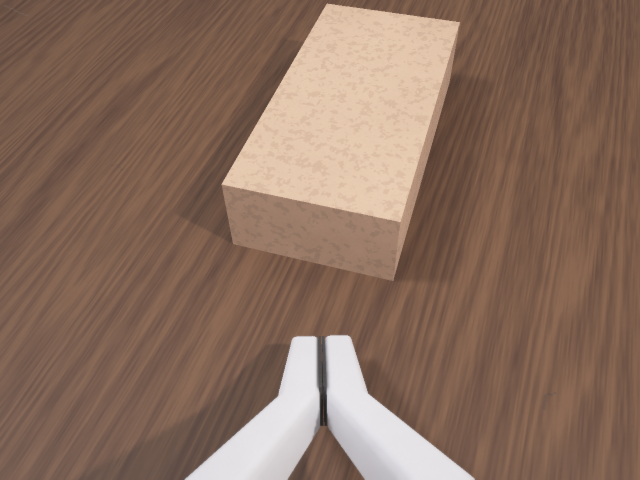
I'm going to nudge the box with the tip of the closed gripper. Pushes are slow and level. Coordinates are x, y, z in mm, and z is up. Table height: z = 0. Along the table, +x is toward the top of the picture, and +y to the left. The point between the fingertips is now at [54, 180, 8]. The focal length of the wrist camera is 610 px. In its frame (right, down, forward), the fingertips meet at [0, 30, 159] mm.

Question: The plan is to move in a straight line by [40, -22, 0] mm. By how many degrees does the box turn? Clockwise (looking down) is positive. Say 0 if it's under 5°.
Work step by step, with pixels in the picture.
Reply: The push goes from [321, 353] to [393, 236].
In the picture, it goes mostly up.
The center of mass is at [355, 124]. Projected to the push's height, it's at [355, 136].
The push's line passes right of the center of mass.
Pushing up, right of the center of mass, turns it counterclockwise.
Answer: -8
